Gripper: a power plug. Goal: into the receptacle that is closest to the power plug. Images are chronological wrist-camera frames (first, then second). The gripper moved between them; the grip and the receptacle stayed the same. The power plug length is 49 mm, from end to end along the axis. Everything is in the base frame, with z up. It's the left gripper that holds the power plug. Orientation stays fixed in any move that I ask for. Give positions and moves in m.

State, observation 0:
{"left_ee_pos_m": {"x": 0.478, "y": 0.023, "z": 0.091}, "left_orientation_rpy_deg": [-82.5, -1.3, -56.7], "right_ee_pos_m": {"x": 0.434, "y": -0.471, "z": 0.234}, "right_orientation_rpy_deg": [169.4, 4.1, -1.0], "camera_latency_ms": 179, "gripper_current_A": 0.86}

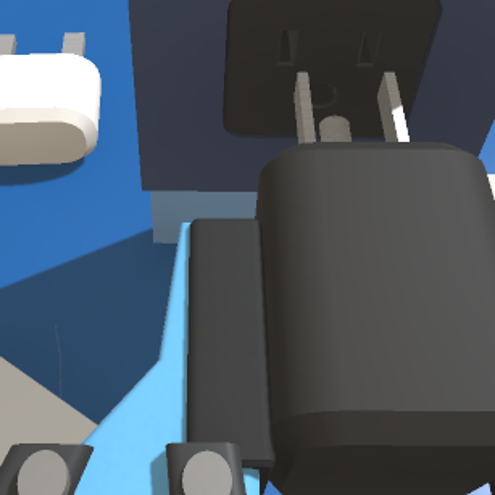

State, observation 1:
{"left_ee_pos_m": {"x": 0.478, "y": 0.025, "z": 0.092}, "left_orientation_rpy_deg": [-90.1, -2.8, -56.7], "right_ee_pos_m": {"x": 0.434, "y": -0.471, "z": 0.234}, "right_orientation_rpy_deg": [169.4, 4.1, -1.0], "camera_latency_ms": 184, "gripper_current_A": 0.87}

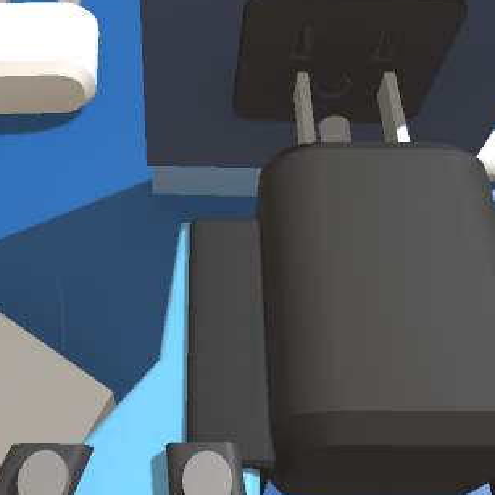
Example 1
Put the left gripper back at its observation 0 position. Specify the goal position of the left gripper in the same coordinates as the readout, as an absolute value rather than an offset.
{"x": 0.478, "y": 0.023, "z": 0.091}
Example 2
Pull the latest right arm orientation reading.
[169.4, 4.1, -1.0]
